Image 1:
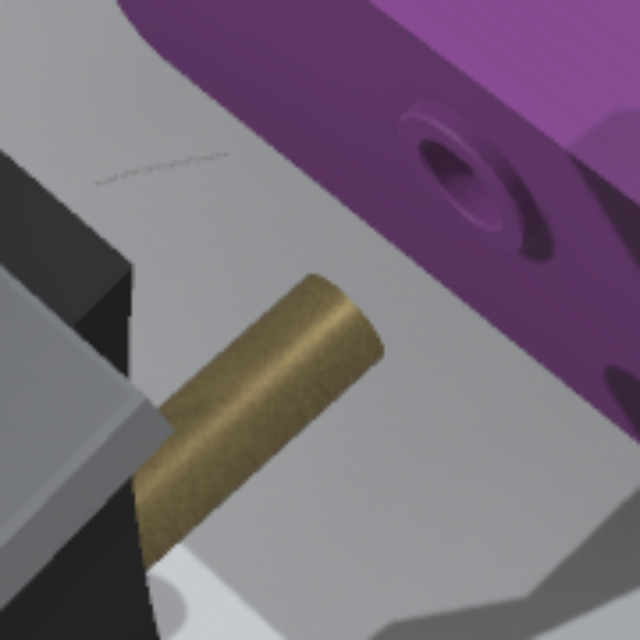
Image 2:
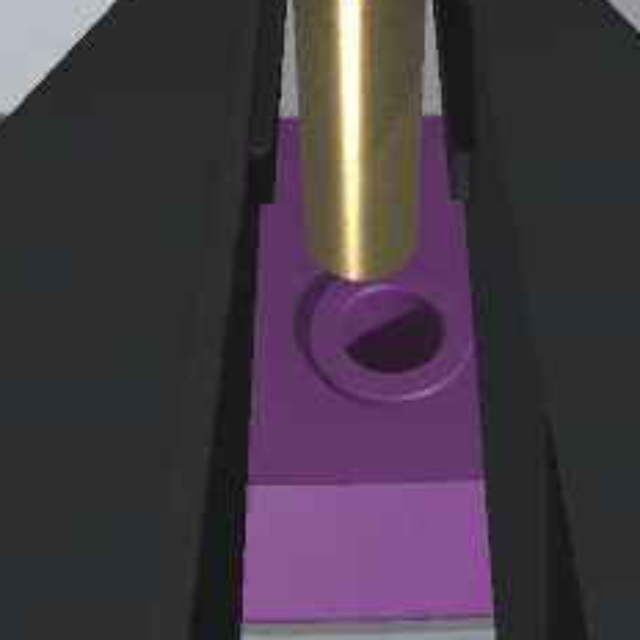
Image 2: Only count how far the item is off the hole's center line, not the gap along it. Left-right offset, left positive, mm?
3 mm
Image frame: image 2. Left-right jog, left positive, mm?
-3 mm
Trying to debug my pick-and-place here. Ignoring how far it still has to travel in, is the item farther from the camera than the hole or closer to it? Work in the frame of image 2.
Closer
